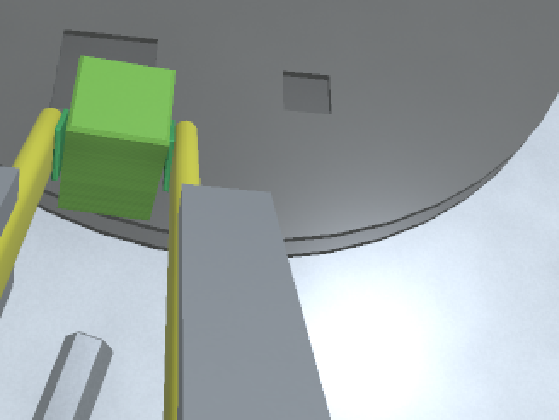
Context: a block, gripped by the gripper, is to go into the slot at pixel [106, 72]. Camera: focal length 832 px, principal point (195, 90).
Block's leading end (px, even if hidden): (108, 178)
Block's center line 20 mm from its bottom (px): (117, 129)
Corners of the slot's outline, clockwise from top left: (63, 29), (158, 39), (150, 117), (49, 107)
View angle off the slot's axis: 37 degrees
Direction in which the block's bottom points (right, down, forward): [-0.18, 0.65, 0.74]
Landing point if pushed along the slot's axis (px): (108, 184)

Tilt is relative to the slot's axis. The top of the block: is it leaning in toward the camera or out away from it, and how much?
Out away from the camera, 5 degrees

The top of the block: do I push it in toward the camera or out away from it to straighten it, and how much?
In toward the camera, 5 degrees

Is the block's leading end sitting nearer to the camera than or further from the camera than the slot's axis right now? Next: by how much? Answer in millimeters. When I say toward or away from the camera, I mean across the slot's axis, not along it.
35.4 mm nearer

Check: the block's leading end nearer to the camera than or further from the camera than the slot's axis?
Nearer

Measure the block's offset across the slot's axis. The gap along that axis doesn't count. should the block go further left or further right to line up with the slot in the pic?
further left

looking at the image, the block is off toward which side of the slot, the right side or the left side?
the right side
